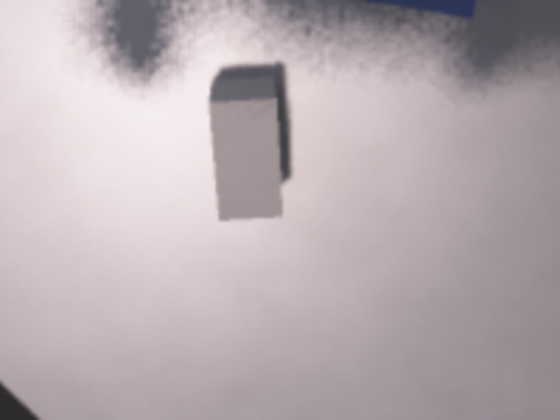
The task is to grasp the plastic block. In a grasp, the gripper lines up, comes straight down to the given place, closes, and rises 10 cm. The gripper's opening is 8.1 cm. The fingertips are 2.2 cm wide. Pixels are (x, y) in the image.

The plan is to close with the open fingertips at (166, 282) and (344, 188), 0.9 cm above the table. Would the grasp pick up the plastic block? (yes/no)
no
